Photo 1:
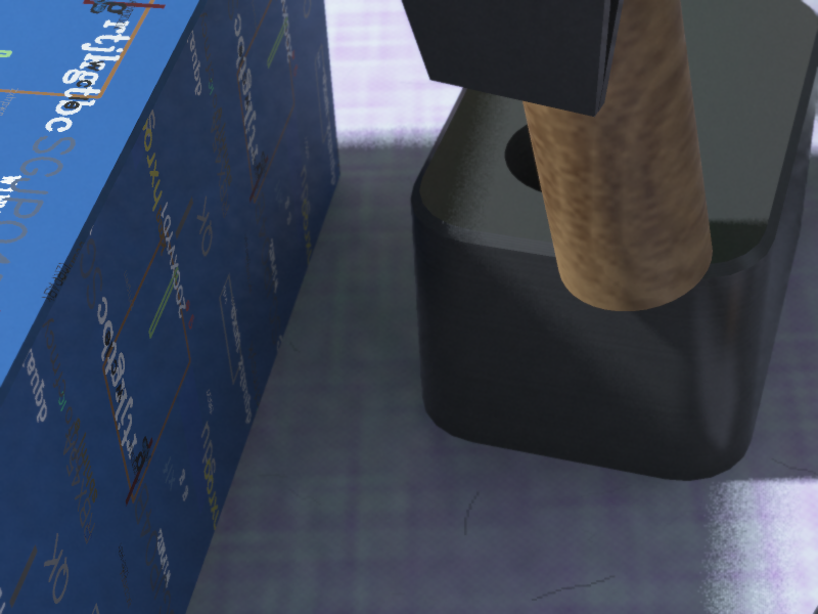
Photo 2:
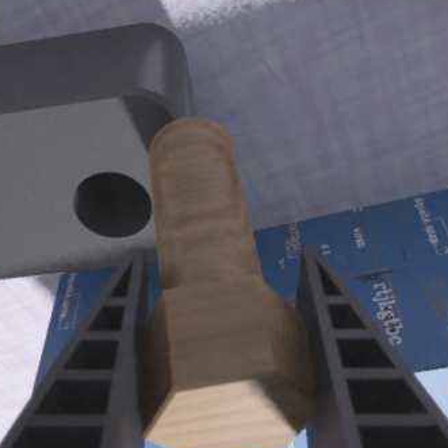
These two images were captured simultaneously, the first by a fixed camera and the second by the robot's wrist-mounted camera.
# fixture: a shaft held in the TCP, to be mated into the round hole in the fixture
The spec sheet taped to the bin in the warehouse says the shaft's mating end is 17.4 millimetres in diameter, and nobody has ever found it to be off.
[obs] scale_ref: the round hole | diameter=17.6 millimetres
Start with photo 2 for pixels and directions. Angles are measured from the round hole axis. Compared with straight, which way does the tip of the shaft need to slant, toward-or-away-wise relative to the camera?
Away from the camera
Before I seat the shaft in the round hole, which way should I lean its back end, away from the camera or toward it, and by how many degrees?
Toward the camera, by 6 degrees.
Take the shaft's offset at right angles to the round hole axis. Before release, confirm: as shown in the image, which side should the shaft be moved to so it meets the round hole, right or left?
Left
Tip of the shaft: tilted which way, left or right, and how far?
8° to the left
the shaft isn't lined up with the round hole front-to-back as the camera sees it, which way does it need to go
back, away from the camera
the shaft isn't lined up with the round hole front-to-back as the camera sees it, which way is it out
forward, toward the camera
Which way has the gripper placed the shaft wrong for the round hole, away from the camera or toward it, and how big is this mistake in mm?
Toward the camera, 16.7 mm.
